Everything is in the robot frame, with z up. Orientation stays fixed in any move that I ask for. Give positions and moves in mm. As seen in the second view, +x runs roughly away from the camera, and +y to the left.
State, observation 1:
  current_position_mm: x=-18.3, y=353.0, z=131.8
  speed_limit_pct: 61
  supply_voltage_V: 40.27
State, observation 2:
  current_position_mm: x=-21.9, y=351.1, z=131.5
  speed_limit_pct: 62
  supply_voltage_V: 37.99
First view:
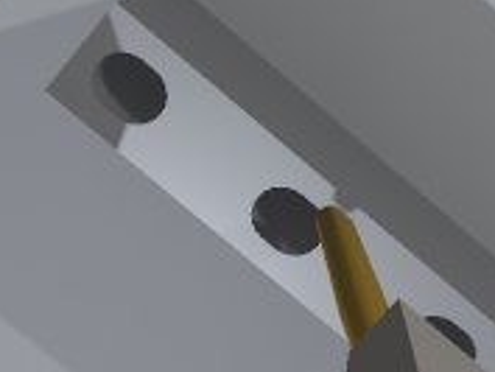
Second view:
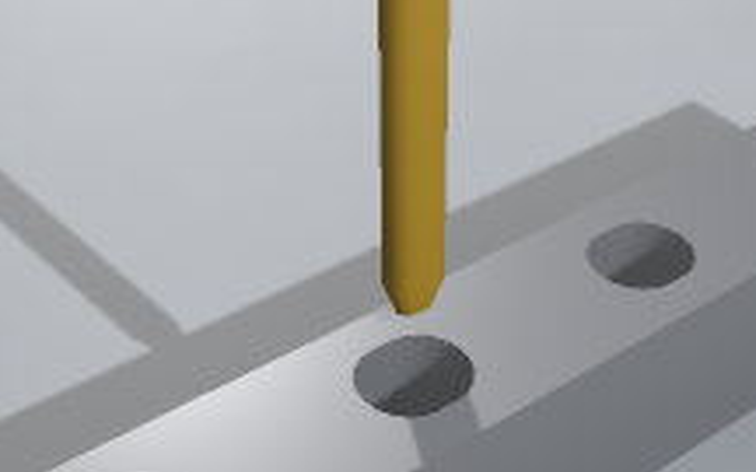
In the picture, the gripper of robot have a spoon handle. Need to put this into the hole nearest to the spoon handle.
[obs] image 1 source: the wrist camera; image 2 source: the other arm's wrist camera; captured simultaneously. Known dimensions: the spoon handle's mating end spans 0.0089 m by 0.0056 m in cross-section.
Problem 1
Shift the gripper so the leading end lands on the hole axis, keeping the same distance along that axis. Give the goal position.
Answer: x=-32.1, y=350.0, z=131.5
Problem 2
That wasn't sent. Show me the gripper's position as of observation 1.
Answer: x=-18.3, y=353.0, z=131.8
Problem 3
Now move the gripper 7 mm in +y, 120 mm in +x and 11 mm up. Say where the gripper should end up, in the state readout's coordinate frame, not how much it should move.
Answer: x=98.1, y=358.1, z=142.5
